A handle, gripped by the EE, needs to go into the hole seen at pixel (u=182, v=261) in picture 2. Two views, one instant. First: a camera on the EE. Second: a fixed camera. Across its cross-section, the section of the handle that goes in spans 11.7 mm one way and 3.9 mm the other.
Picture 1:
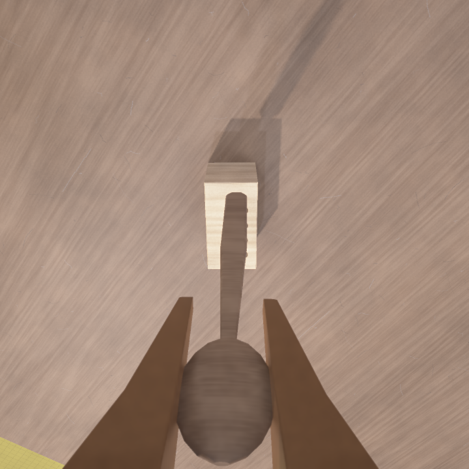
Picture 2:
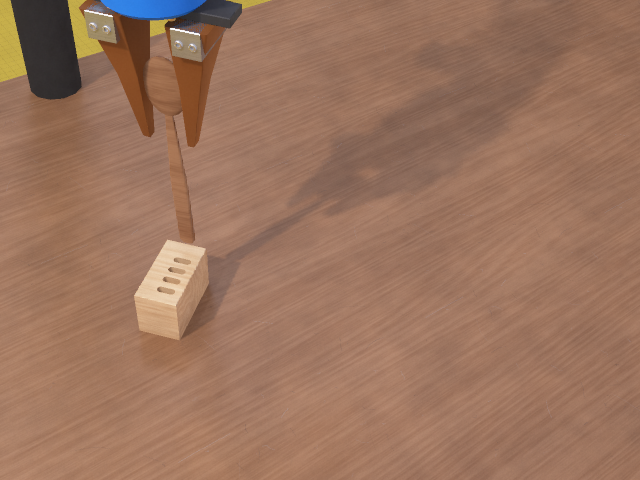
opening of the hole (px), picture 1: (237, 210)
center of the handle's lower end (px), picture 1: (236, 194)
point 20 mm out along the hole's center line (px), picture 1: (237, 225)
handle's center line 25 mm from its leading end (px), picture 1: (235, 215)
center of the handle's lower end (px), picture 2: (188, 241)
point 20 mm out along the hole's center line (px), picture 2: (180, 240)
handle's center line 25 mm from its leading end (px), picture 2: (184, 216)
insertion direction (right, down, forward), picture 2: [-0.05, 0.72, 0.69]
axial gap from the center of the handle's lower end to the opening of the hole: 6.8 mm
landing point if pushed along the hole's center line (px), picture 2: (188, 248)
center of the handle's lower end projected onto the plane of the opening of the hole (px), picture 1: (236, 189)
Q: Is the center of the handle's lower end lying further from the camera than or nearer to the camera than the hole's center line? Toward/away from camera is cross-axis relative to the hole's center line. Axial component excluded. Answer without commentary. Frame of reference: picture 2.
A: further
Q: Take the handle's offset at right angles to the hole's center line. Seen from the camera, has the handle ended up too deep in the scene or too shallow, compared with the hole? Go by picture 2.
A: Too deep
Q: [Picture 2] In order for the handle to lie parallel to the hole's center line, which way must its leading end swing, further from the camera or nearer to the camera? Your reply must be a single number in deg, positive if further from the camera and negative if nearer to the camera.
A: -2
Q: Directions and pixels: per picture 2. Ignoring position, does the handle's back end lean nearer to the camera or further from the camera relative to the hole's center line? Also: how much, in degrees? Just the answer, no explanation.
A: nearer, 2°
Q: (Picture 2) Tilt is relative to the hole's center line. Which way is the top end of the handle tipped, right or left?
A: It's tipped left.
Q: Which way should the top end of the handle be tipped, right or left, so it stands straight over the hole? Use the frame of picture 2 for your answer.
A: It should be tipped right.
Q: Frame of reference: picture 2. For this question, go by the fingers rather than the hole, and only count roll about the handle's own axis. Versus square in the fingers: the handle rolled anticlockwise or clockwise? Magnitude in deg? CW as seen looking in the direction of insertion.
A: anticlockwise, 1°
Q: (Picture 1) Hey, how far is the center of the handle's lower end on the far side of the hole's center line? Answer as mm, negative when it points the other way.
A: -12.9
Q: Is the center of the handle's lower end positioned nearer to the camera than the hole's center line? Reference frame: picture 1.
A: yes
